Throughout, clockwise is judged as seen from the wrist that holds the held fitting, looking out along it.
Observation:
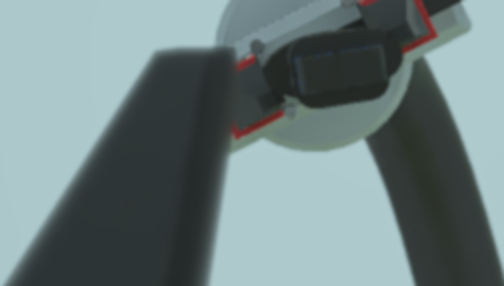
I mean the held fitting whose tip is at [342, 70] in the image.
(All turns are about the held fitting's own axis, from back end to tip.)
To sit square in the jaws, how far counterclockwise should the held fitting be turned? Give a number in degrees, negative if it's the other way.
-18

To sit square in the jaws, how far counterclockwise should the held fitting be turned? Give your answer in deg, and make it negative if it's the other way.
-18

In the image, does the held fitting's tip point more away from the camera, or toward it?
Toward
